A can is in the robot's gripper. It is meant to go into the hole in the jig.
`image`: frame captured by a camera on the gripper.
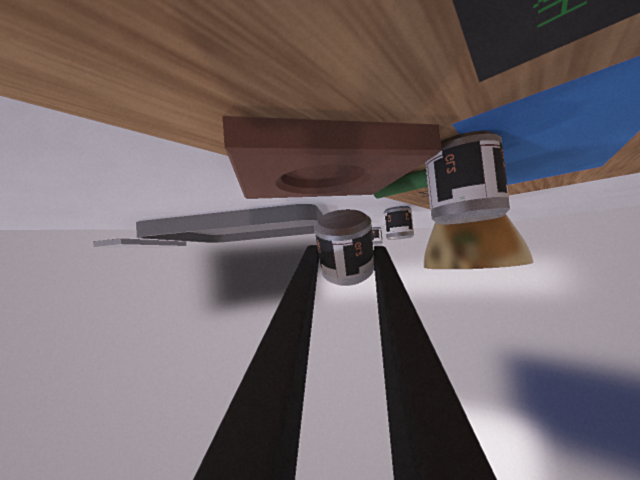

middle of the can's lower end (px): (341, 218)
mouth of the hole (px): (323, 181)
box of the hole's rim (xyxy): [281, 167, 365, 192]
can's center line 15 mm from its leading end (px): (345, 249)
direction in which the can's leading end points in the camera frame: [-0.13, -0.87, -0.47]
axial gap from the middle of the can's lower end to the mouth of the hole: 12.0 mm
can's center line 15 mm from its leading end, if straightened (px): (345, 254)
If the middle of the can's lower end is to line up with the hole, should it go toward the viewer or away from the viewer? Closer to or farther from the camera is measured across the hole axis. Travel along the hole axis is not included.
toward
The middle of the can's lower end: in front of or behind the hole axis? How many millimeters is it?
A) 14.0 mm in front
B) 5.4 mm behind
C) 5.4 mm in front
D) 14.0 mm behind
D
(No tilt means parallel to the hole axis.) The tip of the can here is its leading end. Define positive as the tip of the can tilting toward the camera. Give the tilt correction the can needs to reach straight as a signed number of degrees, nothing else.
-31
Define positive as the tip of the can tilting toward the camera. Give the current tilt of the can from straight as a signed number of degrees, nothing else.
31
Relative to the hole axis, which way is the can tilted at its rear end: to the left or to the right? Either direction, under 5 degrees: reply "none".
none
